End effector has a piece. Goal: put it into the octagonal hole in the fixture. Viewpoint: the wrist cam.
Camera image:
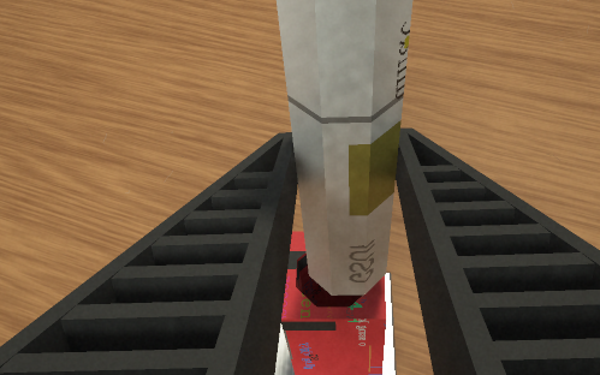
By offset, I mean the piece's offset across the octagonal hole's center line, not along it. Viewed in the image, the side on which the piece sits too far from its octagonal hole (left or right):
Right
